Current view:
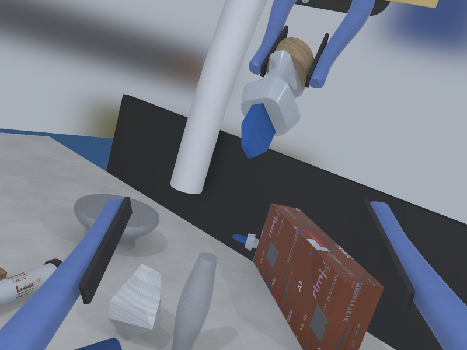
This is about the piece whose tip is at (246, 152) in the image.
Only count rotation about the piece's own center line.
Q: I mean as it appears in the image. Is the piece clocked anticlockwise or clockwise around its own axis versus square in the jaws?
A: Anticlockwise
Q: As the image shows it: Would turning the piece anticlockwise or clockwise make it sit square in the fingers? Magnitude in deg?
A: 27° clockwise
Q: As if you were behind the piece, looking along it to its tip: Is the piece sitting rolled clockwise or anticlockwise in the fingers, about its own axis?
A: Clockwise
